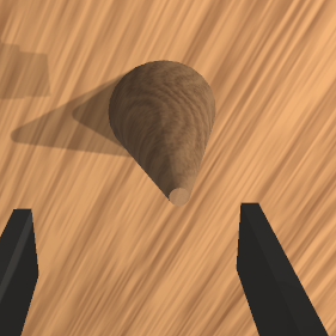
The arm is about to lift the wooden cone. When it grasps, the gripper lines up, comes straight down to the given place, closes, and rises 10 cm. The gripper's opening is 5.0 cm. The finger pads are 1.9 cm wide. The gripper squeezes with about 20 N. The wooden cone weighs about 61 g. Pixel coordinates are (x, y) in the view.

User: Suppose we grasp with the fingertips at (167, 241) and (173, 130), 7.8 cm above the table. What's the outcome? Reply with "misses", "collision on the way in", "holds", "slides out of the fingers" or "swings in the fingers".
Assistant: holds
